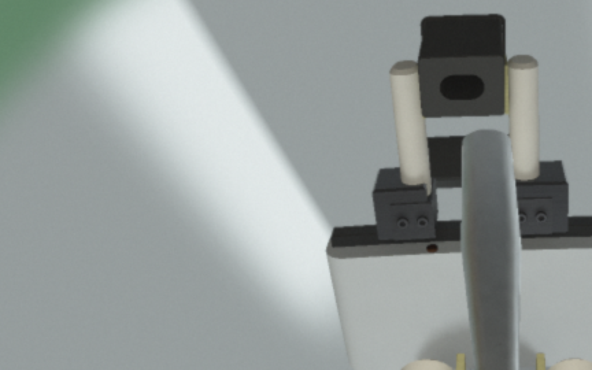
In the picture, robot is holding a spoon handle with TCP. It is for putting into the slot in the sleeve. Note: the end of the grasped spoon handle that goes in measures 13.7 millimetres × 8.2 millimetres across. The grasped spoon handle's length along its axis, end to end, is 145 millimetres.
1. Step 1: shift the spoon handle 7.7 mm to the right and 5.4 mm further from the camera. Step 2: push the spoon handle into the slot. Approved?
No. That move goes the wrong way. Move the spoon handle 7.7 mm to the left and 5.4 mm further from the camera. Then push it straight in.
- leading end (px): (486, 137)
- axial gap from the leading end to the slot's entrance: 44.0 mm
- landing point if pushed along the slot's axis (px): (485, 73)
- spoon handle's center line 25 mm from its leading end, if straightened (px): (487, 184)
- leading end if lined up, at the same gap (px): (459, 152)
